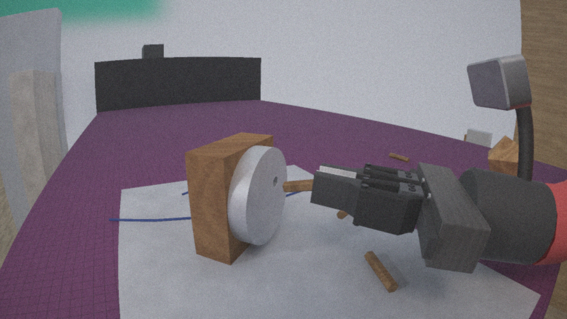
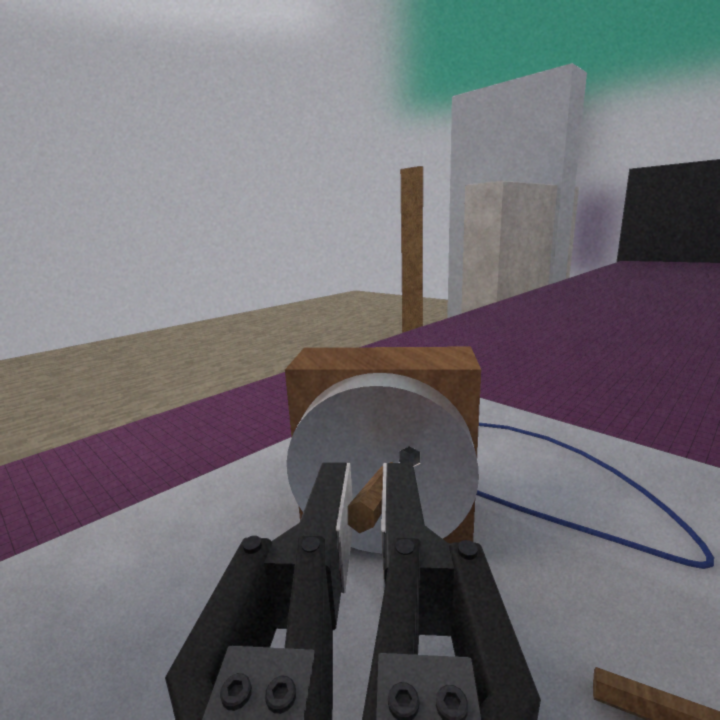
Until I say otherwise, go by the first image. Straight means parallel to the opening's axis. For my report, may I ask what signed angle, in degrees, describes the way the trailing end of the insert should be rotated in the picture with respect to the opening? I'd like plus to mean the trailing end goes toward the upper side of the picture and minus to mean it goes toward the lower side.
-11°
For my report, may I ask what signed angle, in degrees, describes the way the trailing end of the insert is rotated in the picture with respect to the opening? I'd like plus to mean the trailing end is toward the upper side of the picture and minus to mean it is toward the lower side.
+11°
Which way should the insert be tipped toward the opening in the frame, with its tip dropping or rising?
rising
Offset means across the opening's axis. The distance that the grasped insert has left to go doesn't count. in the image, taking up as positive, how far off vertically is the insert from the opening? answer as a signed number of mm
-3 mm
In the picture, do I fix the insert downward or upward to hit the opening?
Fix it upward in the picture.
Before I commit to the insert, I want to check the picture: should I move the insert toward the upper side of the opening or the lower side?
Move it toward the upper side in the picture.
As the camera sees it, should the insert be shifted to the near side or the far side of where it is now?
the far side
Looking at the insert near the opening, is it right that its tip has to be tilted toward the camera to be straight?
Yes
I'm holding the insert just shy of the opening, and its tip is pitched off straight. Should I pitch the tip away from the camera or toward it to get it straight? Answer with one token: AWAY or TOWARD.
TOWARD
